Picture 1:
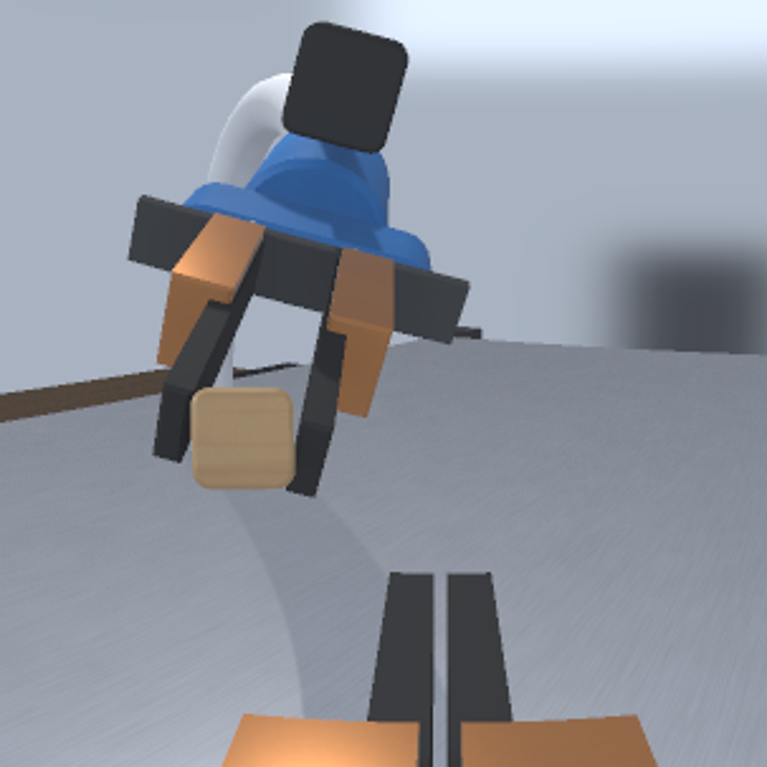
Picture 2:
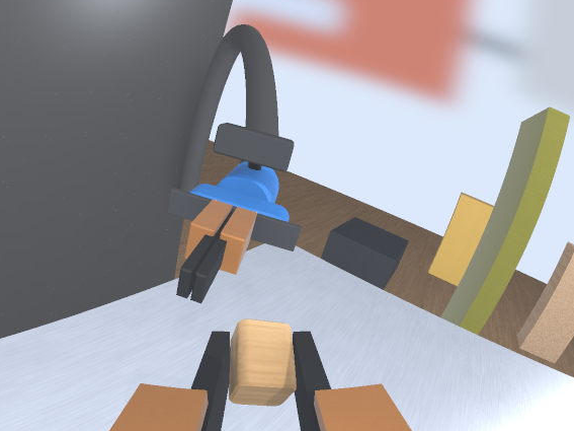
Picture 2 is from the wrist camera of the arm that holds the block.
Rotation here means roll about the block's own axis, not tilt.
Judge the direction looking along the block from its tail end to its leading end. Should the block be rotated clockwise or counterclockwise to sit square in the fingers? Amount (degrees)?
15.2° counterclockwise

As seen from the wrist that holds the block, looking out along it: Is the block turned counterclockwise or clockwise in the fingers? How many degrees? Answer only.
15.2° clockwise

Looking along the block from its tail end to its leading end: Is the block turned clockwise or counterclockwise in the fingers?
Clockwise
